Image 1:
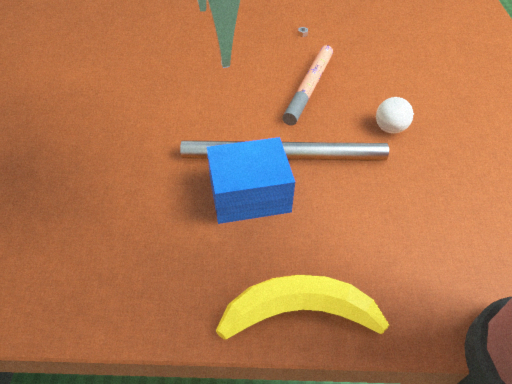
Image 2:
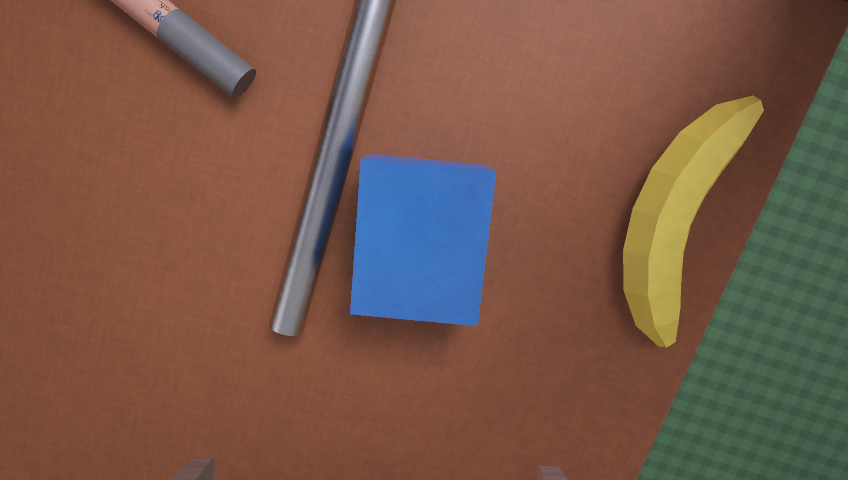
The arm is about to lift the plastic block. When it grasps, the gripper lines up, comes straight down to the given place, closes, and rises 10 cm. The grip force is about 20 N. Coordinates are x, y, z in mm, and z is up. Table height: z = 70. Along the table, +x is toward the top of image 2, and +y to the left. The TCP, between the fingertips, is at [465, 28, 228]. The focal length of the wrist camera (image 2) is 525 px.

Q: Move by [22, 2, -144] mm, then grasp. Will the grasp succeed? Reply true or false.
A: false

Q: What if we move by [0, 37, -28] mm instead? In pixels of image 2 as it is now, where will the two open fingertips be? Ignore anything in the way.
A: [117, 396] and [373, 402]
